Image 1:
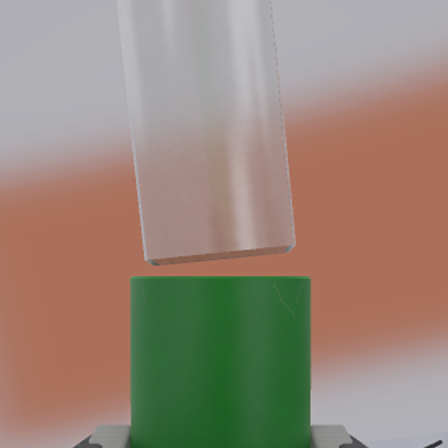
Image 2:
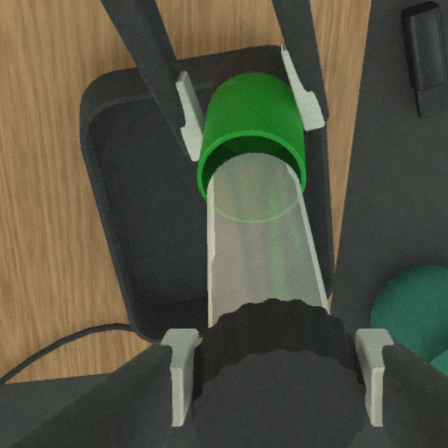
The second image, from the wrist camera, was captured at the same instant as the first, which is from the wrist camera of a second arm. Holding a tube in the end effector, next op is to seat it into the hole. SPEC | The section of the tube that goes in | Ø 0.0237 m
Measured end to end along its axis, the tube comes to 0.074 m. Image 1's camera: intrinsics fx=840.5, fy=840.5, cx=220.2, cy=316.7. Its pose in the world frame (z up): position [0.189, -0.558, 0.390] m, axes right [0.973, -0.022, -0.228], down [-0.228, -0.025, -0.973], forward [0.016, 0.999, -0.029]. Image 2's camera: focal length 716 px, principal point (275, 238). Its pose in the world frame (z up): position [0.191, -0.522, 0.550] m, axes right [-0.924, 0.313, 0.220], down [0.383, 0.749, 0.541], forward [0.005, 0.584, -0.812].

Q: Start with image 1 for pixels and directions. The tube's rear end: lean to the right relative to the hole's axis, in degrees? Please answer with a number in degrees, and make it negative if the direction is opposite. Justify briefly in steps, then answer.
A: Leading end at (220, 258)
30 mm back along its center line: (201, 64)
If it were straight, that would be at (220, 64)
The difference has a component of 19.6 px to the left
At about 6.49 px/mm, that's 19.6 / 6.49 = 3.0 mm
Its rear end leans asin(3.0 / 30) = 6° that way, so its leading end points to the right
Final answer: -6

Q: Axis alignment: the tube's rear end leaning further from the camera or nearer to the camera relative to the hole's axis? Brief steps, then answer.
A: Leading end at (220, 258)
30 mm back along its center line: (201, 64)
If it were straight, that would be at (220, 64)
The difference has a component of 1.5 px nearer to the camera
At about 1.66 px/mm, that's 1.5 / 1.66 = 0.9 mm
Its rear end leans asin(0.9 / 30) = 2° that way, so its leading end points further from the camera
Final answer: nearer

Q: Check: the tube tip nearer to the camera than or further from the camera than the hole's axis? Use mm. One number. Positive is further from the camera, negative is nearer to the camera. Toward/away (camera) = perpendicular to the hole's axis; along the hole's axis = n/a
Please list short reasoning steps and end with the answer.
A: Image 1: leading end at (220, 258), hole at (220, 276)
Image 2: leading end at (253, 193), hole at (251, 179)
Let g be the gap along the axis, d the offset away from image 1's camera, and s the offset to the right in image 1
s ≈ 0.1 mm
In image 1 it looks 2.7 mm out along the axis: 1.0 g = 2.7
In image 2 it looks 3.4 mm out along the axis: 0.53 g + 0.79 d + 0.3 s = 3.4
Solving: g = 2.7 mm, d = 2.5 mm
Final answer: 2.5
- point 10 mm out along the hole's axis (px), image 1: (220, 210)
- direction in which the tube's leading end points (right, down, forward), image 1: [0.10, 0.99, 0.07]
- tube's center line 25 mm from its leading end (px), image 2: (260, 248)
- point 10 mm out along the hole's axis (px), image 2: (250, 201)
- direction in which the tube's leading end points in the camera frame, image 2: [-0.09, -0.55, 0.83]
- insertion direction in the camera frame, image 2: [0.00, -0.60, 0.80]
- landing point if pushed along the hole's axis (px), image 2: (254, 187)
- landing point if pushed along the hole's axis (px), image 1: (221, 276)
